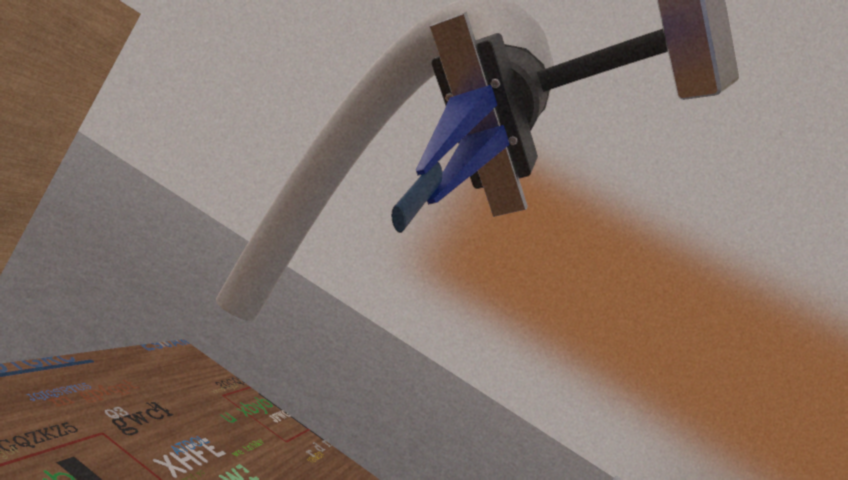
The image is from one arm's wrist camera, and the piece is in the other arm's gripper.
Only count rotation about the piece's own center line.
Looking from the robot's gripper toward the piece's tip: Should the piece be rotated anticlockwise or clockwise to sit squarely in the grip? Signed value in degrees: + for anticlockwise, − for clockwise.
-16
